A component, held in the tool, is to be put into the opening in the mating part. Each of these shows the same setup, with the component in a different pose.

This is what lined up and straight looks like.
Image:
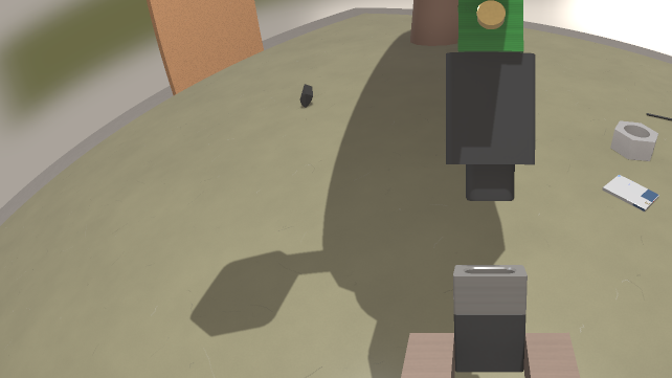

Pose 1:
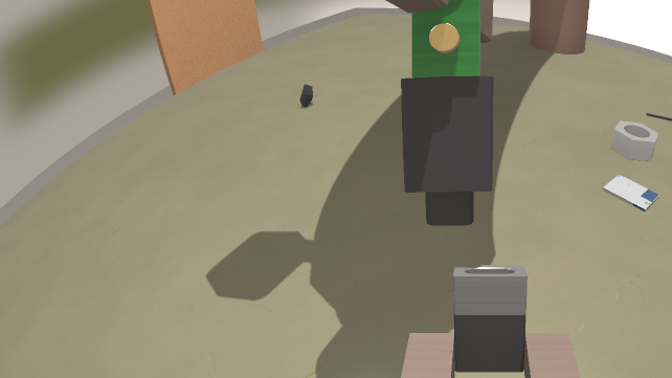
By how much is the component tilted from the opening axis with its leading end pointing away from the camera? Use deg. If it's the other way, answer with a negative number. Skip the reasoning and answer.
7
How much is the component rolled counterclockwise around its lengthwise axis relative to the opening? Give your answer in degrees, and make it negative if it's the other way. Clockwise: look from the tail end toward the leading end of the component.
-1
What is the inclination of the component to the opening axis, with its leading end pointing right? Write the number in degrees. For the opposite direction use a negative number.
0
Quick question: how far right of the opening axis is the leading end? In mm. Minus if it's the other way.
-9.8
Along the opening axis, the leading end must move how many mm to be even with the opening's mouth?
11.9 mm

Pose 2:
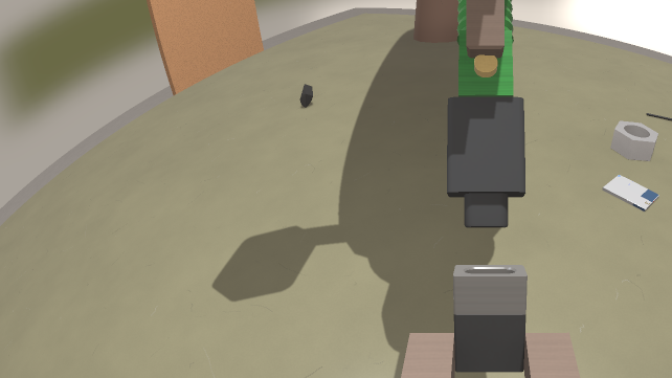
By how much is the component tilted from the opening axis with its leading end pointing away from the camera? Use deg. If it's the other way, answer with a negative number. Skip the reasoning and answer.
-14
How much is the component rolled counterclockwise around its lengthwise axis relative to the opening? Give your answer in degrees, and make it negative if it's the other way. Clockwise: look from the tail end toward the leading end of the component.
0
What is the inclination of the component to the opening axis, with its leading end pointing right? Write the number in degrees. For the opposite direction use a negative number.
0
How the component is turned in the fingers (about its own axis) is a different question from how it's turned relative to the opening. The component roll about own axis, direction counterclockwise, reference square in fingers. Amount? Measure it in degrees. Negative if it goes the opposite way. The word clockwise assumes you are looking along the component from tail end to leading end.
0
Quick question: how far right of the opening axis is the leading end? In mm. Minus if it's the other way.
-1.0
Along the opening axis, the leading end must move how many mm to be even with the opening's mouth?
9.5 mm

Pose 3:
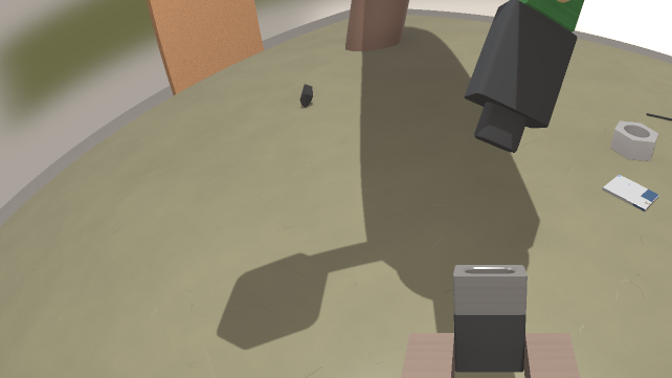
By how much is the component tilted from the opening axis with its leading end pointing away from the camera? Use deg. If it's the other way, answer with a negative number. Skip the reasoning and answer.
-9
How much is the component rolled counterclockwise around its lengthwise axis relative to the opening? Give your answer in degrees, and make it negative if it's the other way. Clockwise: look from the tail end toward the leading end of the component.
25
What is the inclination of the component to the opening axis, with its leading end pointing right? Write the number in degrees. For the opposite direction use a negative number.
-18
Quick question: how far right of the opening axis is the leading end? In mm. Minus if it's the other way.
1.2
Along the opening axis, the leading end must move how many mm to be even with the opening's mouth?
31.1 mm

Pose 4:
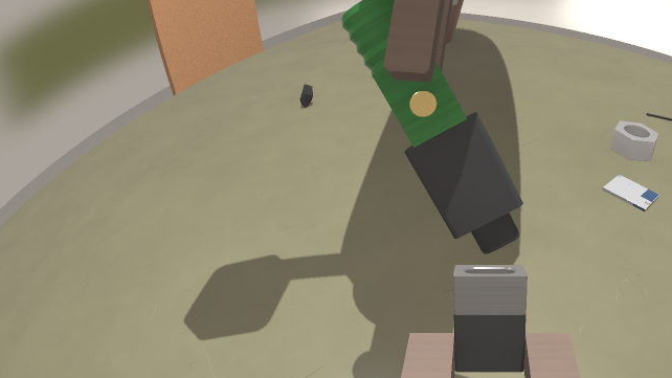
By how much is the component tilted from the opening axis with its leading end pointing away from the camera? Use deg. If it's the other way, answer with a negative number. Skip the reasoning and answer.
12
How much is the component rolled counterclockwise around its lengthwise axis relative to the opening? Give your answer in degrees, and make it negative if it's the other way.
3
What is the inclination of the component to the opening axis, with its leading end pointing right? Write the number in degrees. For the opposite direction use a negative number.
27
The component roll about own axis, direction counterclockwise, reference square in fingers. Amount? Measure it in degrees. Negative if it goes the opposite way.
-3
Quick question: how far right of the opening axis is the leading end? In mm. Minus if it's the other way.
3.0
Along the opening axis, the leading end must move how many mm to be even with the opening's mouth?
4.1 mm
